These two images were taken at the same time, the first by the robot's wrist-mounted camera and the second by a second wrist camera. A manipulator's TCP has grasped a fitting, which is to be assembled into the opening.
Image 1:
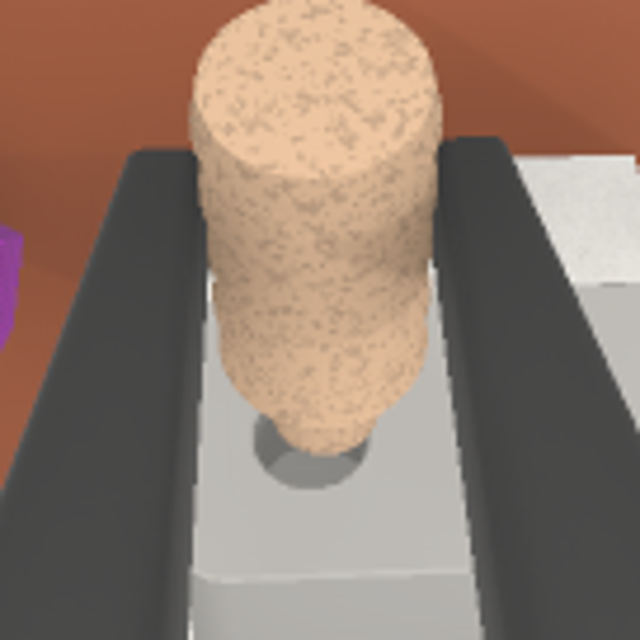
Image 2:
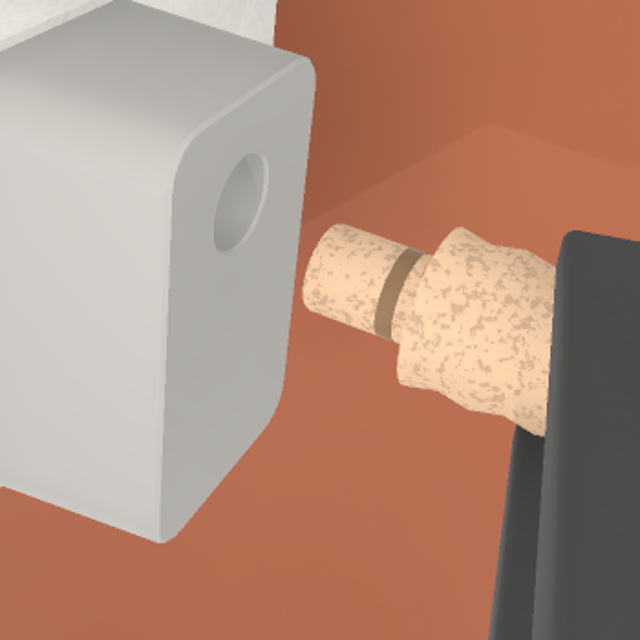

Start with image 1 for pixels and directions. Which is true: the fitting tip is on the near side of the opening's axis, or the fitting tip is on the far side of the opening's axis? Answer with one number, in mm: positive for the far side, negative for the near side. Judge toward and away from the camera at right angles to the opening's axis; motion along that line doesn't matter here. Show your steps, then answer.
Image 1: tip at (325, 406), opening at (310, 433)
Image 2: tip at (324, 265), opening at (242, 203)
Let g be the gap along the axis, d the offset away from image 1's camera, and s the offset to the right in image 1
s ≈ 1.5 mm
In image 1 it looks 2.2 mm out along the axis: 0.49 g + 0.87 d - 0.01 s = 2.2
In image 2 it looks 9.6 mm out along the axis: 0.92 g + 0.31 d + 0.22 s = 9.6
Solving: g = 11.4 mm, d = -3.9 mm
Final answer: -3.9

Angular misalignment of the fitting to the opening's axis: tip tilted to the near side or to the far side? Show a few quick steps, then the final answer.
Tip at (325, 406)
30 mm back along its center line: (318, 206)
If it were straight, that would be at (317, 194)
The difference has a component of 11.9 px to the near side
At about 10.94 px/mm, that's 11.9 / 10.94 = 1.1 mm
Its rear end leans asin(1.1 / 30) = 2° that way, so its tip points to the far side
Final answer: Far side
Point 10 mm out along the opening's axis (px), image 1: (307, 377)
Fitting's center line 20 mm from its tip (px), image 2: (505, 332)
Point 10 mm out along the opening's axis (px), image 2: (330, 232)
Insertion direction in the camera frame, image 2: [-0.95, -0.31, 0.08]
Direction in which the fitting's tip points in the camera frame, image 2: [-0.94, -0.33, 0.11]
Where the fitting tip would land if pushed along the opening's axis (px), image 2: (222, 231)
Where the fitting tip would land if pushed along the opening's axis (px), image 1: (327, 469)
